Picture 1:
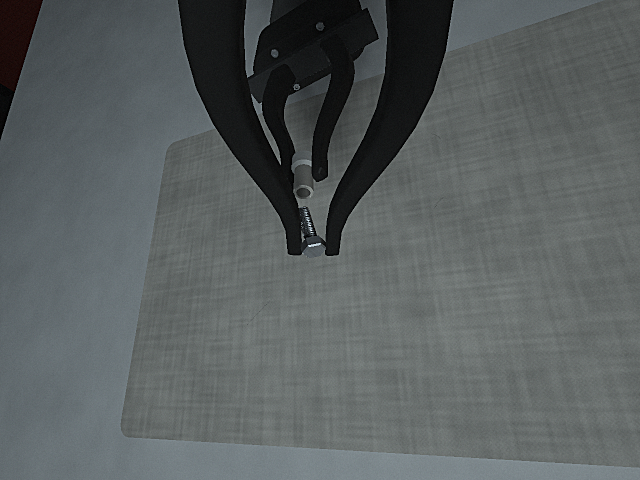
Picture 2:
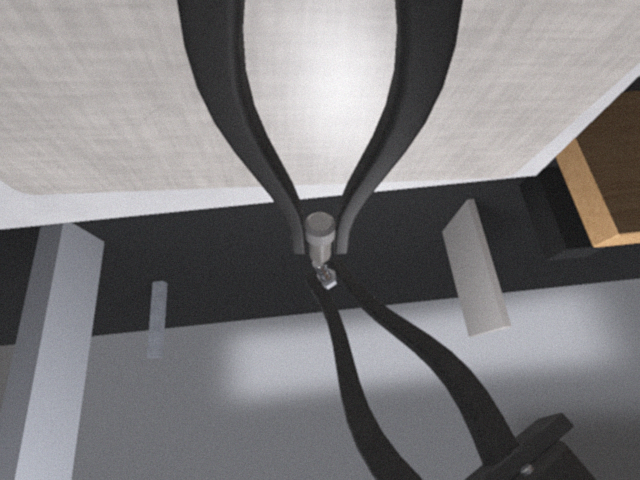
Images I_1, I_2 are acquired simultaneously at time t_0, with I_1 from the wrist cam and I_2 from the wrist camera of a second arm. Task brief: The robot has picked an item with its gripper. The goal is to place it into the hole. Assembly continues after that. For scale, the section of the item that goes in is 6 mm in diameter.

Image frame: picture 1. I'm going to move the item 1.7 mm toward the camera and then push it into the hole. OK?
No. Tilt the item's back end 14.0° left and 2.0° away from the camera, pivoting on its leading end. Then make that move, and guide it straight in.
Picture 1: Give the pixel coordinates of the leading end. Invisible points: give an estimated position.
[302, 210]
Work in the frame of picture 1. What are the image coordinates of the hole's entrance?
[303, 192]
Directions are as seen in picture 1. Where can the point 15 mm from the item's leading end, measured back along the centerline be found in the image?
[310, 236]
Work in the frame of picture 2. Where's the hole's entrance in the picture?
[319, 254]
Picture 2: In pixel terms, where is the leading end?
[318, 262]
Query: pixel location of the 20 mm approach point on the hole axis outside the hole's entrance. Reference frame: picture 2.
[319, 275]
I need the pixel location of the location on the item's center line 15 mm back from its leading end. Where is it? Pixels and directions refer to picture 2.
[324, 274]
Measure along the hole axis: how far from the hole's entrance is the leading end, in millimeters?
9.3 mm
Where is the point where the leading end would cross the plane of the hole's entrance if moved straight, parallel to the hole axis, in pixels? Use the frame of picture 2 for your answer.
[318, 251]
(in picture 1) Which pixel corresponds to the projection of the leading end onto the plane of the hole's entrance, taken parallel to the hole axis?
[303, 195]
